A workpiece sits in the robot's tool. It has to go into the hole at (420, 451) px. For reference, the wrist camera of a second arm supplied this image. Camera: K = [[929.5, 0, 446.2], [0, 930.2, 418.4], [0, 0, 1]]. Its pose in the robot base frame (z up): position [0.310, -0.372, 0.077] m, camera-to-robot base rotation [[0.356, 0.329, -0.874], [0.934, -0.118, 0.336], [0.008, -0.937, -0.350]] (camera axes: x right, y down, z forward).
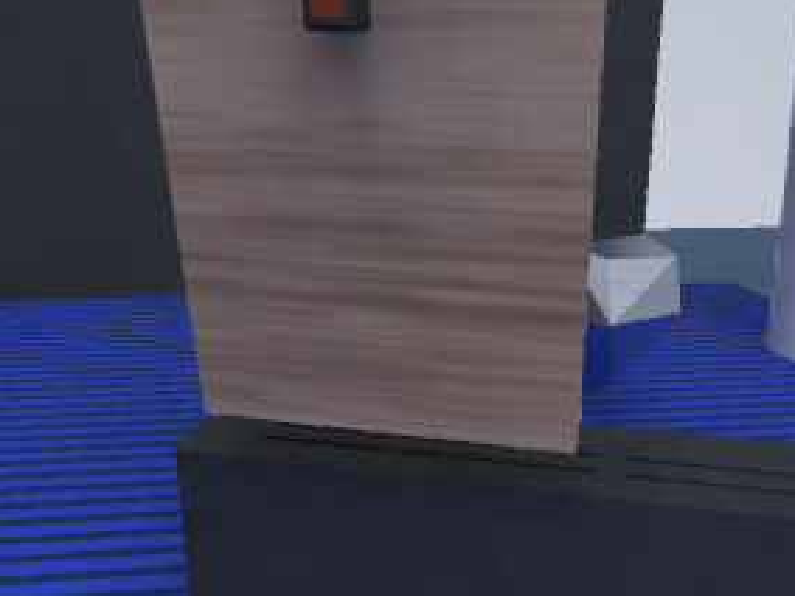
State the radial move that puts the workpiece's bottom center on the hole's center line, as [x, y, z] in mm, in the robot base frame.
[-13.0, 11.3, 0.0]

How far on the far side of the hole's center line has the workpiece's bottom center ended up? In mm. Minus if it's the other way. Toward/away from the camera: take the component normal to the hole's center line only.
-15.9

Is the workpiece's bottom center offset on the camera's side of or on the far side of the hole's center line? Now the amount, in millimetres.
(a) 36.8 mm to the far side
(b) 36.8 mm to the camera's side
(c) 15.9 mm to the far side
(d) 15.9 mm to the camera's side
d

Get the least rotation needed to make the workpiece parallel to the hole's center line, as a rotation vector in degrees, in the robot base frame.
[-4, -8, 0]

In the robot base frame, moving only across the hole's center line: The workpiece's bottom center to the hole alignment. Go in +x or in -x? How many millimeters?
13.0 mm -x

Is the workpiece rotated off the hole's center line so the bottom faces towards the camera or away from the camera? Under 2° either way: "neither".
away

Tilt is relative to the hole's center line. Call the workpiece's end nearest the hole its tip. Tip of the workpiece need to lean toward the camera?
Yes

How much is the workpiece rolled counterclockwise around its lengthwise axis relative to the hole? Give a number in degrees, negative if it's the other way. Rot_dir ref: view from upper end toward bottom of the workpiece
1

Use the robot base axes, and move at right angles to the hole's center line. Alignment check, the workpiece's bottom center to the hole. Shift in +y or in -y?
+y
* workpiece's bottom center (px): [384, 430]
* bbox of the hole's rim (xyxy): [258, 433, 593, 472]
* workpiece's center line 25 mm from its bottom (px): [377, 297]
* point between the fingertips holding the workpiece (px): [352, 32]
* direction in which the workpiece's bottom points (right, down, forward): [0.01, 0.87, 0.48]
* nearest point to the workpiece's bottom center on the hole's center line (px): [420, 400]
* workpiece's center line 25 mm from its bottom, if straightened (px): [381, 290]
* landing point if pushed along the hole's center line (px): [385, 486]
